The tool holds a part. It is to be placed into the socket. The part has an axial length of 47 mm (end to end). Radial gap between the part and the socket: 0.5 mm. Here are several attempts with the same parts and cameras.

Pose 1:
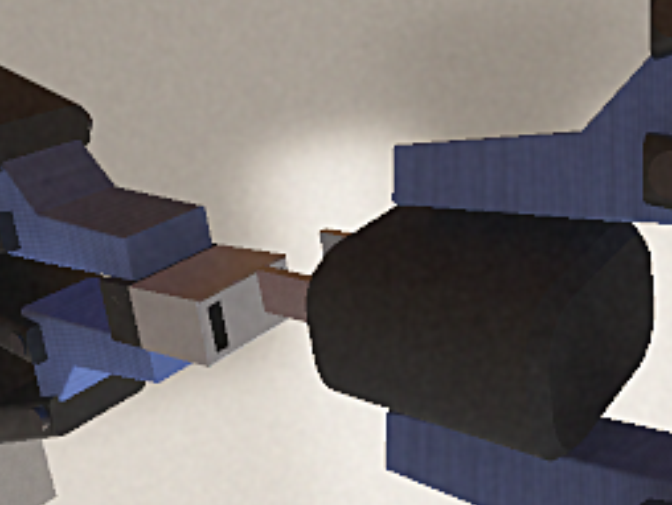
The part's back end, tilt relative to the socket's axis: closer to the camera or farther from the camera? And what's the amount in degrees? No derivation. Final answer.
Farther, 1 deg
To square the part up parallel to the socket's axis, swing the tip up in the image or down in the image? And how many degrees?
Down, 2 deg
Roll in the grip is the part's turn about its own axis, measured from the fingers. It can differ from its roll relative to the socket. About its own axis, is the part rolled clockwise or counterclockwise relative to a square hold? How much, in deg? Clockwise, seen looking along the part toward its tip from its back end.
Counterclockwise, 20 deg
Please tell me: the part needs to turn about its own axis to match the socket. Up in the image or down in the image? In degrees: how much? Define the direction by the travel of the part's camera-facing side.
Up, 3 deg
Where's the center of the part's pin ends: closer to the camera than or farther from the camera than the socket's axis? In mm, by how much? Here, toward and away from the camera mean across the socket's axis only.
Closer, 3.3 mm
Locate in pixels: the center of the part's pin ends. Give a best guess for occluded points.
(294, 267)
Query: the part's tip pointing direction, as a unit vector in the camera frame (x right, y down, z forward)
[-0.79, -0.06, 0.61]
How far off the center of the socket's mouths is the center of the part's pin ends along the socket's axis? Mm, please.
10.3 mm

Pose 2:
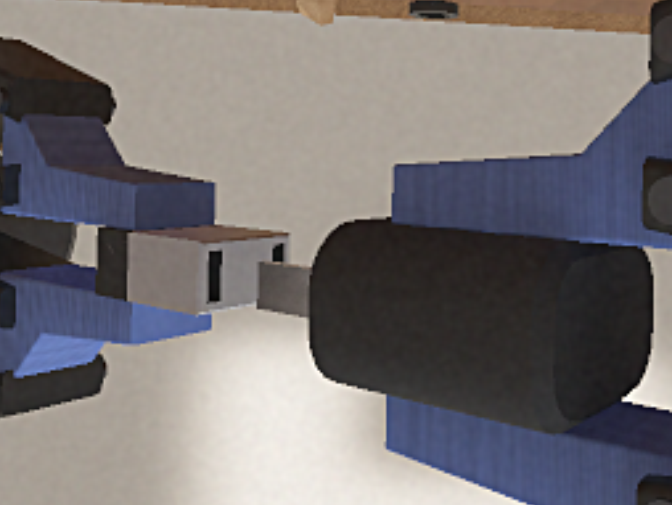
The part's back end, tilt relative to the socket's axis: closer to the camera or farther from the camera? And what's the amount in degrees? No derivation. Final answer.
0 deg
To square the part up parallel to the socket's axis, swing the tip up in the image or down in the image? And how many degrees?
0 deg
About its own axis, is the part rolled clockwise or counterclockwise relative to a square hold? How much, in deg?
0 deg
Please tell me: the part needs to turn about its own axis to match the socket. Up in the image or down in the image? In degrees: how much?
0 deg
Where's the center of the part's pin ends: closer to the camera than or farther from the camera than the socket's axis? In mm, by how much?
0.0 mm
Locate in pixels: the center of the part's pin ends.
(292, 279)
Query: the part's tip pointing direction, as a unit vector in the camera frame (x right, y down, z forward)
[-0.80, -0.01, 0.60]
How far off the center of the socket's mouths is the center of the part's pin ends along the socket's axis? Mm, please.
9.0 mm

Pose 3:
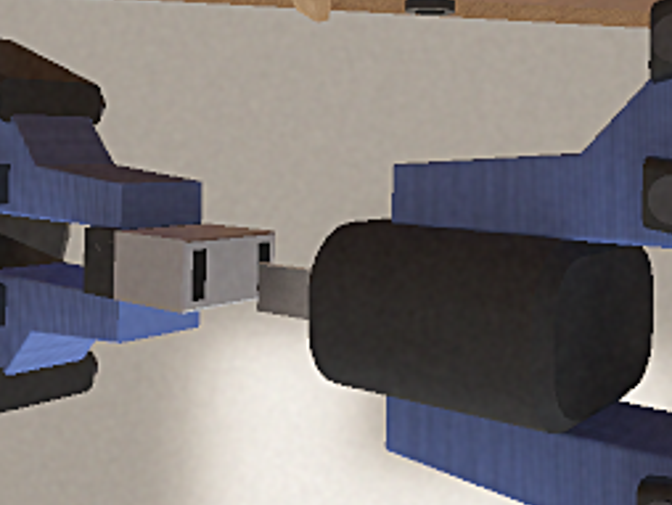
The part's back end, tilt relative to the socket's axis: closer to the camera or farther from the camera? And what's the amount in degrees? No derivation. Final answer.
0 deg
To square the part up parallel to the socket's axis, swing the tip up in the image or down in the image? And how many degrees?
Up, 1 deg
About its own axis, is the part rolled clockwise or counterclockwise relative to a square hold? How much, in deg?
0 deg
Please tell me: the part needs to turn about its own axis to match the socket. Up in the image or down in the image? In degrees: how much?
0 deg
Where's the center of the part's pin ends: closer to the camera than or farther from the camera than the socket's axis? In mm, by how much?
Farther, 0.4 mm
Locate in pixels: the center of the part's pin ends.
(292, 281)
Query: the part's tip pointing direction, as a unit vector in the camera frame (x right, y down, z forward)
[-0.80, 0.00, 0.60]
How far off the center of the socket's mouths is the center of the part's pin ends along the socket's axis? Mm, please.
11.8 mm

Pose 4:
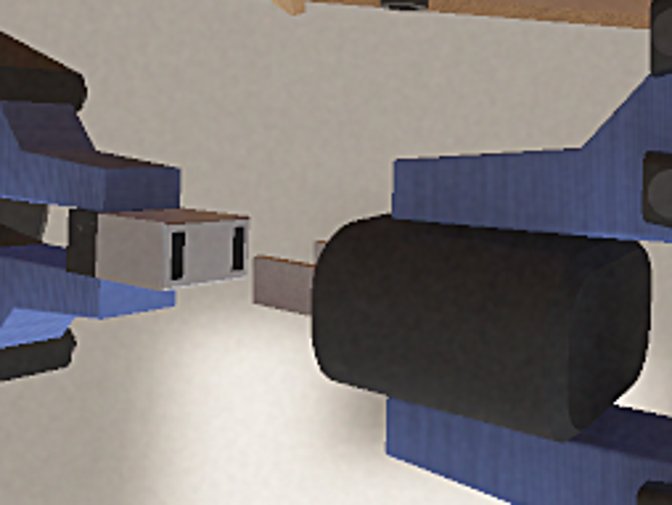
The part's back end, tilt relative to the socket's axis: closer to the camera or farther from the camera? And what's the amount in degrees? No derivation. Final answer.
Farther, 2 deg
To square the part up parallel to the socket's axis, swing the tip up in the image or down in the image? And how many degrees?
Down, 1 deg
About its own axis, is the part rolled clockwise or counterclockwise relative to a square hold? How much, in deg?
Counterclockwise, 4 deg
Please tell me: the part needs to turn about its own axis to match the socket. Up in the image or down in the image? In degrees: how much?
Up, 4 deg
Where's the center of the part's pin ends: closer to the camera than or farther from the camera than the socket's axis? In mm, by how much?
Closer, 5.0 mm
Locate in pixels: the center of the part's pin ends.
(286, 270)
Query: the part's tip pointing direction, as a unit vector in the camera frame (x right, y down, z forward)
[-0.84, -0.06, 0.55]
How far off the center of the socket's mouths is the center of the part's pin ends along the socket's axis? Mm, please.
20.8 mm

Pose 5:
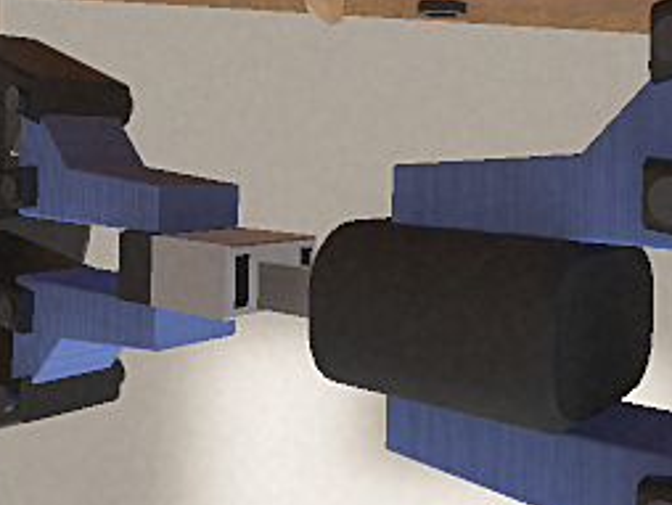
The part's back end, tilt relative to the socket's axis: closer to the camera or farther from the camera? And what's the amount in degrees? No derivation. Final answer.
0 deg
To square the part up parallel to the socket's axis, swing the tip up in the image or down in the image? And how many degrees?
0 deg
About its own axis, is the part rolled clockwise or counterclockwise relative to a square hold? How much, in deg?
0 deg
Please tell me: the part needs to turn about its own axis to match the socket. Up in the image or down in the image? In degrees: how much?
0 deg
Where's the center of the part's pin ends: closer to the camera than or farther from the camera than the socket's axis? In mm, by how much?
0.0 mm
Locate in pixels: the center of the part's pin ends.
(292, 279)
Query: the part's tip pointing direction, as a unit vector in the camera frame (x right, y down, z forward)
[-0.80, -0.01, 0.60]
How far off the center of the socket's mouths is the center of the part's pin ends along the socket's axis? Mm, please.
3.4 mm

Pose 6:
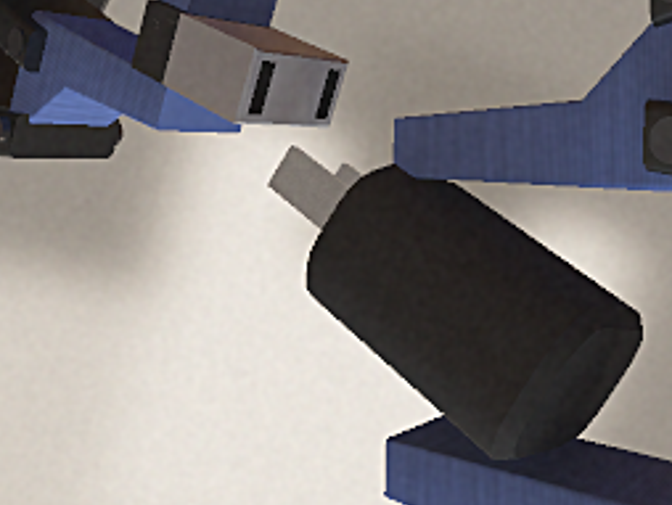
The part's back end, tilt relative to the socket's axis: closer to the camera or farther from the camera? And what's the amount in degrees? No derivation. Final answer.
Farther, 4 deg
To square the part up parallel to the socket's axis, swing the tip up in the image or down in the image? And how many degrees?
Down, 8 deg
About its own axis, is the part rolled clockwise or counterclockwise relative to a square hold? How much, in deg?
Clockwise, 12 deg
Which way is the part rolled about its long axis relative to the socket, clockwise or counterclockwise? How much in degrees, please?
Clockwise, 13 deg
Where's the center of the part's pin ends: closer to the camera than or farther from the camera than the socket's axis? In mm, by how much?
Farther, 6.8 mm
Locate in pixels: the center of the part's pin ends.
(308, 172)
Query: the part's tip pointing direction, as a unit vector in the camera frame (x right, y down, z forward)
[-0.70, -0.48, 0.52]
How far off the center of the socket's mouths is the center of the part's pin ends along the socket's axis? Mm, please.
2.8 mm
